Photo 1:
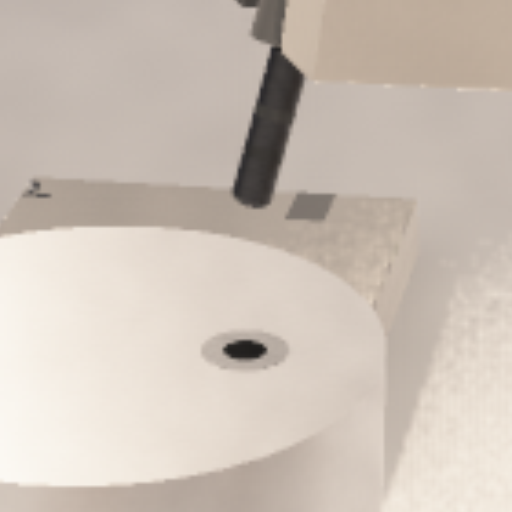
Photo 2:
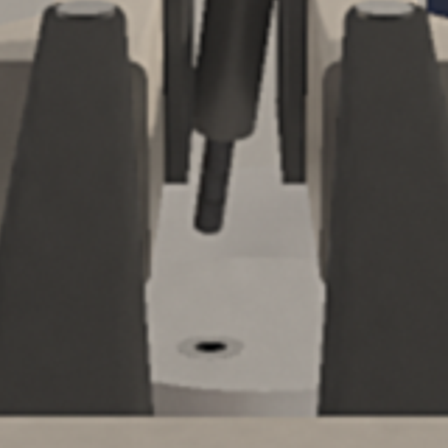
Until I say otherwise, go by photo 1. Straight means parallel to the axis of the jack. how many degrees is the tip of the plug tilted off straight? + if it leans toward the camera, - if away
+13°
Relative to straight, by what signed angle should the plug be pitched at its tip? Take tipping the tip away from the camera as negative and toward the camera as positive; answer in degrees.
-13°
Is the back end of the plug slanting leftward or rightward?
It slants rightward.
